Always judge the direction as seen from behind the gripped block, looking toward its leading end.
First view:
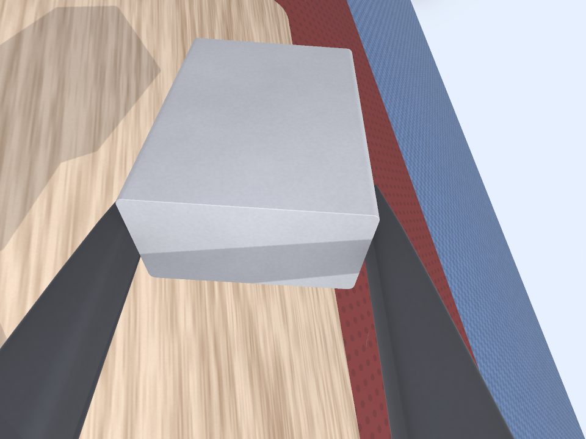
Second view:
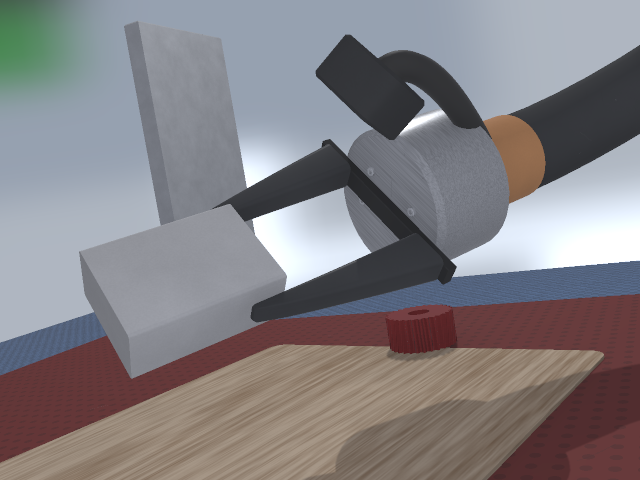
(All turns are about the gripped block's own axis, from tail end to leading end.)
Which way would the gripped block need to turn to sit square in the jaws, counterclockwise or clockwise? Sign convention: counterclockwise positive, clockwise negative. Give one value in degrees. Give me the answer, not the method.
2

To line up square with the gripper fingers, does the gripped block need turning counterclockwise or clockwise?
counterclockwise
